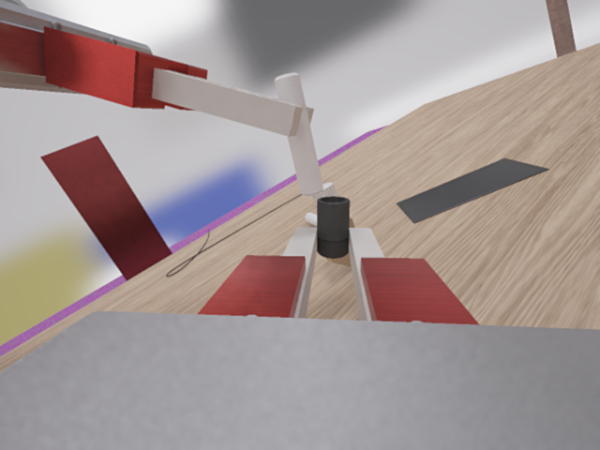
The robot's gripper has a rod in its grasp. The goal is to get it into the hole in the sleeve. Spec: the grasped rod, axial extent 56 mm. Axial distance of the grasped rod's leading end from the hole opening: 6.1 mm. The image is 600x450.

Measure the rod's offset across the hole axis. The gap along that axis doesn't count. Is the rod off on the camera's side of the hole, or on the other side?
the camera's side

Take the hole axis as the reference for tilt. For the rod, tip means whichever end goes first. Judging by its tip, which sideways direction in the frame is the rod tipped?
Right

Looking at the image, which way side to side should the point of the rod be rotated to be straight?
Left

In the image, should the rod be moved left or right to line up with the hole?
Right

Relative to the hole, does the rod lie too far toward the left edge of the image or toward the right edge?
It lies too far toward the left edge.
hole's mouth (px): x=333, y=199
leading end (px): x=312, y=193
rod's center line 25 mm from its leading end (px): x=301, y=143
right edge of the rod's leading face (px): x=321, y=191
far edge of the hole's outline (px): x=332, y=196
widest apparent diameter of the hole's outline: 26 px
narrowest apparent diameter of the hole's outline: 6 px
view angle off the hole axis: 76.7°
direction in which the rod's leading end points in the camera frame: [0.23, 0.92, 0.31]
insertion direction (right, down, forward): [0.02, 0.95, 0.30]
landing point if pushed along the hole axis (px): x=312, y=204
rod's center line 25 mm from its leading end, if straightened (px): x=312, y=142
